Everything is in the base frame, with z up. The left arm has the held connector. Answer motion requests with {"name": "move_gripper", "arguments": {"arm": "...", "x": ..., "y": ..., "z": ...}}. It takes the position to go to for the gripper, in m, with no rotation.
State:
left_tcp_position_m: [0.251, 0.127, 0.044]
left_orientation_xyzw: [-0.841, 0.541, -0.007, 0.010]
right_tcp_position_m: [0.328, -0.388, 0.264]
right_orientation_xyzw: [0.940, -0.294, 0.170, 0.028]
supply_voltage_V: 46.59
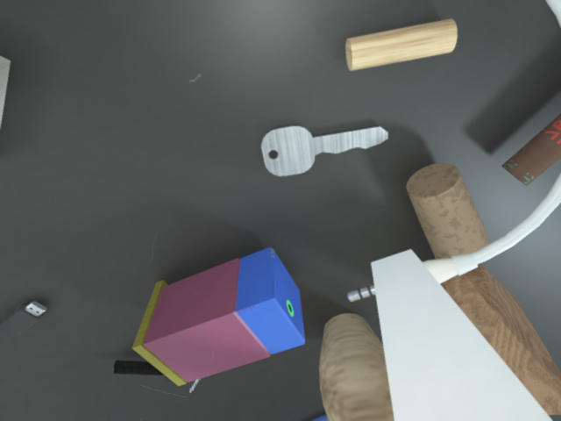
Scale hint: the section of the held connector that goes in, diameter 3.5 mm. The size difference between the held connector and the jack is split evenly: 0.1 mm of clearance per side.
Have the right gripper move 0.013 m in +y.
{"name": "move_gripper", "arguments": {"arm": "right", "x": 0.328, "y": -0.375, "z": 0.264}}
